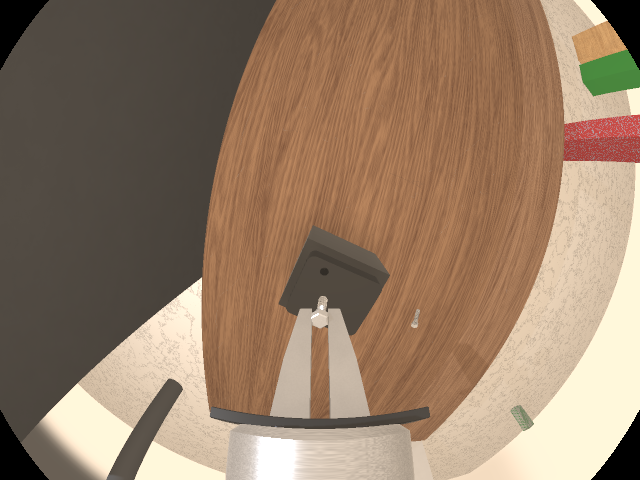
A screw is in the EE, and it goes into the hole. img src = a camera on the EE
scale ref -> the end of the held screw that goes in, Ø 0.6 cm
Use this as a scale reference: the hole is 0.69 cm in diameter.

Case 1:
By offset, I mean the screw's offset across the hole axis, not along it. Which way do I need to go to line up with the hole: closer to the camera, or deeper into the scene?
Closer to the camera.
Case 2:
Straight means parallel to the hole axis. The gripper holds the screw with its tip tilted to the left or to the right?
The tip is tilted to the right.
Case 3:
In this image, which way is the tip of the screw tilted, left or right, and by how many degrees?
Right, 3 degrees
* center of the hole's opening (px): [324, 271]
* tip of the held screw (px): [323, 299]
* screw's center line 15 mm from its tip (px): [321, 310]
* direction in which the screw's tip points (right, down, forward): [0.09, -0.21, 0.97]
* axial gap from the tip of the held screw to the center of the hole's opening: 40.1 mm
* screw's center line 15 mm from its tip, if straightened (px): [322, 310]
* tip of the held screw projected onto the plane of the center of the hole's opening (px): [324, 277]
